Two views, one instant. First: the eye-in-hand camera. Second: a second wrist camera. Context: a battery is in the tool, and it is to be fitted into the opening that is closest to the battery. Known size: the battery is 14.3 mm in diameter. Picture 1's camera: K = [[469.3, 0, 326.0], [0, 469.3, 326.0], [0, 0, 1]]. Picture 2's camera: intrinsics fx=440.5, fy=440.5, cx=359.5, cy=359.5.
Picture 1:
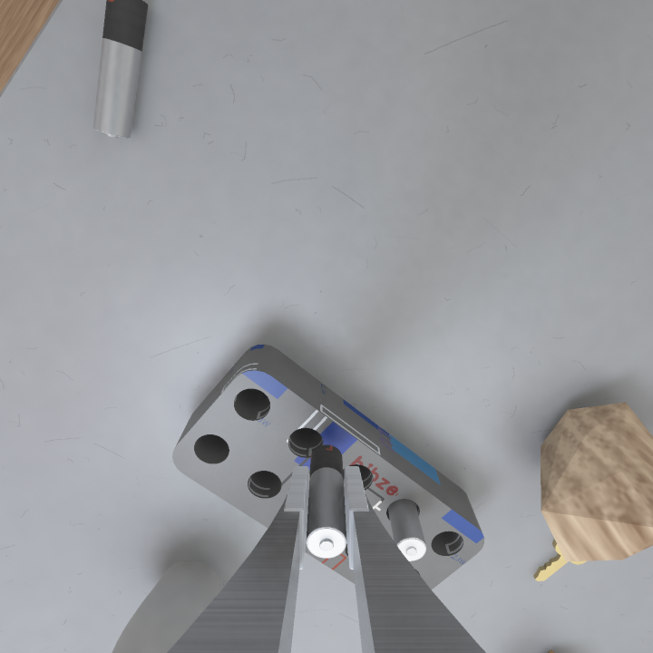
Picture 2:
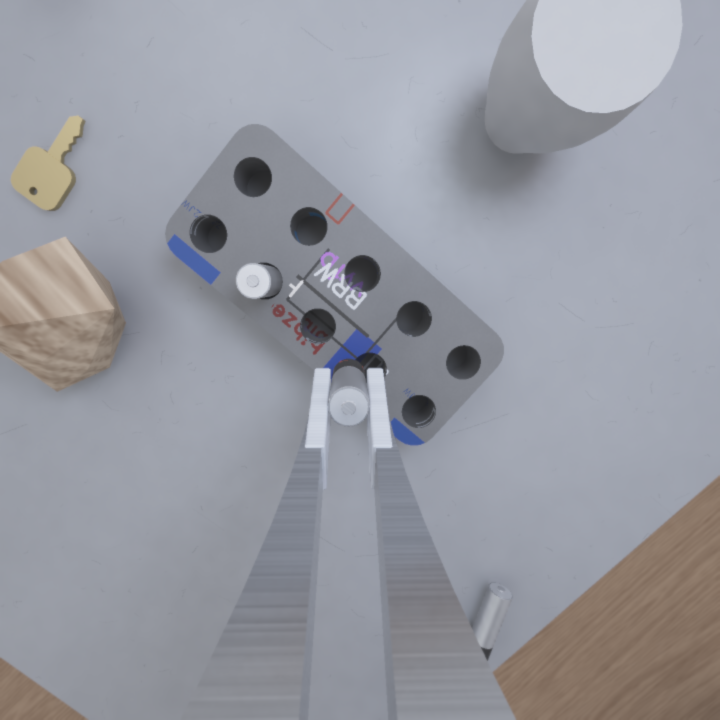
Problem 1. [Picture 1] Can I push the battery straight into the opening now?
Not yet. Shift the battery 10 mm left. Then push it straight in.
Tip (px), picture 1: (326, 457)
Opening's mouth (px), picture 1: (305, 443)
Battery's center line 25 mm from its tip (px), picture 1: (326, 495)
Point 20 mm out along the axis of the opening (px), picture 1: (303, 470)
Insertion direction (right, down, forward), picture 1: [0.00, -0.35, 0.94]
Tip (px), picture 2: (348, 373)
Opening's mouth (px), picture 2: (369, 369)
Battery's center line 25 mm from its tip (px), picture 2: (348, 388)
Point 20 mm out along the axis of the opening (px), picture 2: (371, 379)
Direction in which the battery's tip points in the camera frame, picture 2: [-0.03, -0.19, 0.98]
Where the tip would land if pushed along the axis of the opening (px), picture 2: (348, 369)
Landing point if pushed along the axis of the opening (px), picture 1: (326, 443)
